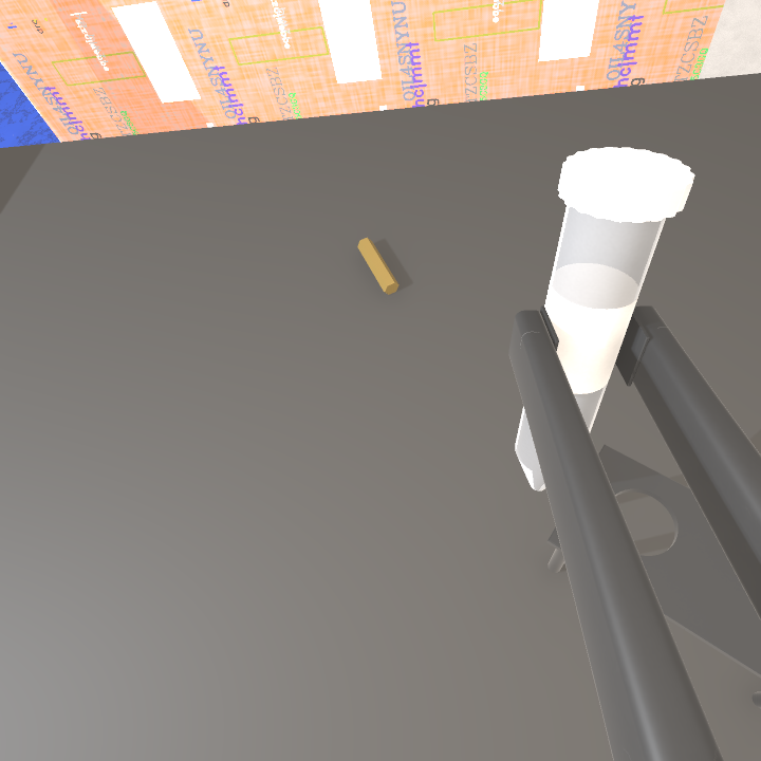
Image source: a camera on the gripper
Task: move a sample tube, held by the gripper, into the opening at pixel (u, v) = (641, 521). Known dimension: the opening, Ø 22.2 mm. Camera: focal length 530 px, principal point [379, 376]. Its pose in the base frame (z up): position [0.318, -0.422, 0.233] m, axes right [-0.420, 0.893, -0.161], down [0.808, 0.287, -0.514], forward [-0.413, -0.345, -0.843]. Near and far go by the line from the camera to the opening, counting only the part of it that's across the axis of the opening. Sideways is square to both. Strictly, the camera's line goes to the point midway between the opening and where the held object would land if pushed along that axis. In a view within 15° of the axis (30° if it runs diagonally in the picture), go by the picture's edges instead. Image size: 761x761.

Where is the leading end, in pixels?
[537, 485]
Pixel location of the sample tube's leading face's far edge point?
[541, 480]
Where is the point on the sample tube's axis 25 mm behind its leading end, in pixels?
[551, 436]
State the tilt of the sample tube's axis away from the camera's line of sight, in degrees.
38.2
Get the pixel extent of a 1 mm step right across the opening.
3.5
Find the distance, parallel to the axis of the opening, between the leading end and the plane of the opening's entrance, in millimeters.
6.9 mm
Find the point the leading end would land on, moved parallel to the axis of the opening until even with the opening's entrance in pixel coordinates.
[535, 491]
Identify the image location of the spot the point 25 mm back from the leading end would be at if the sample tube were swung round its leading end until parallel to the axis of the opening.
[545, 456]
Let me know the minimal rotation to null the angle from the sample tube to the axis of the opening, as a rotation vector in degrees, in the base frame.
[0, 18, 0]
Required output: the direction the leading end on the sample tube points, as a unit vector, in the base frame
[0.30, 0.01, -0.95]
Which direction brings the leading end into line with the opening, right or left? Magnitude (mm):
32.8 mm right
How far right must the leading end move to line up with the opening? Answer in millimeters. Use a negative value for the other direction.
32.8
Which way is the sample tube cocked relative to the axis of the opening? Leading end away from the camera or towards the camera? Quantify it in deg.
17.2° towards
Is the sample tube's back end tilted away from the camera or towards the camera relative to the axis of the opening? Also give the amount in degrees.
17.2° away
